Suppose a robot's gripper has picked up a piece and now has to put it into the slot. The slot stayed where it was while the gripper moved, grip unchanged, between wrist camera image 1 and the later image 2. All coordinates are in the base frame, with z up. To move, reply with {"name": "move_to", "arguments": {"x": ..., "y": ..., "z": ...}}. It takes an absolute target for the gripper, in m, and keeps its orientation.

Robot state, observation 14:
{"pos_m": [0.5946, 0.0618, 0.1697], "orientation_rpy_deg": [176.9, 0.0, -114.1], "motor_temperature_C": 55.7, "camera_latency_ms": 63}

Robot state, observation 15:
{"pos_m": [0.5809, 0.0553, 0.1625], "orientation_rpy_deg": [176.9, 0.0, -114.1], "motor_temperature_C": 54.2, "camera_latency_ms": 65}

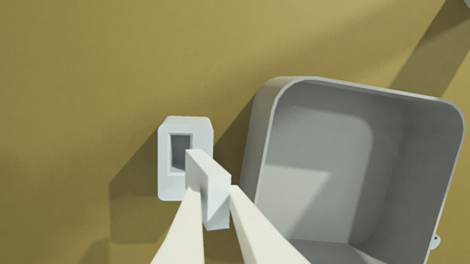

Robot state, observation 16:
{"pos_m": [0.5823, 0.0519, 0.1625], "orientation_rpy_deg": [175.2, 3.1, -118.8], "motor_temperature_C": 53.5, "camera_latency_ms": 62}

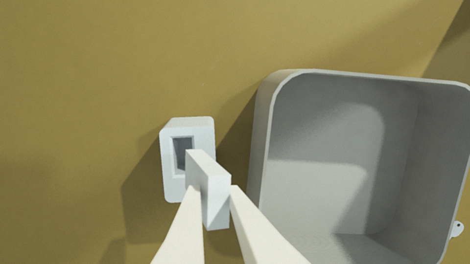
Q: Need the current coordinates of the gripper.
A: [0.5823, 0.0519, 0.1625]
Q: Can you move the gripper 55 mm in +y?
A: {"name": "move_to", "arguments": {"x": 0.5823, "y": 0.1069, "z": 0.1625}}
